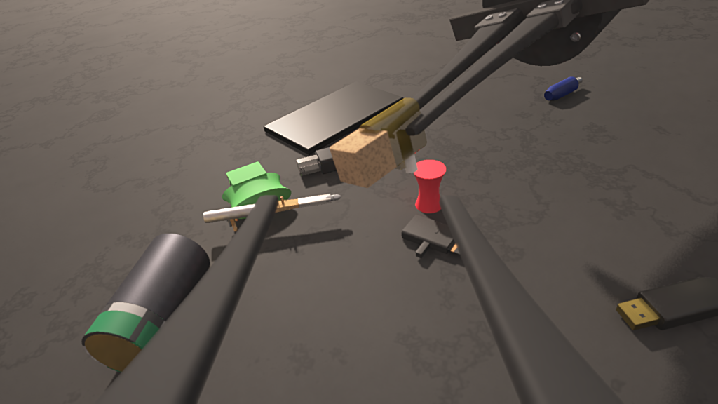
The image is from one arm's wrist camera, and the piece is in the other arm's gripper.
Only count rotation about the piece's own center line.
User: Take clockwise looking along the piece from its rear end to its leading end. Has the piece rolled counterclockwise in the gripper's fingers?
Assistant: yes
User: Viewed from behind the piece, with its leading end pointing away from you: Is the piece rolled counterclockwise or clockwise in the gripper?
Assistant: counterclockwise
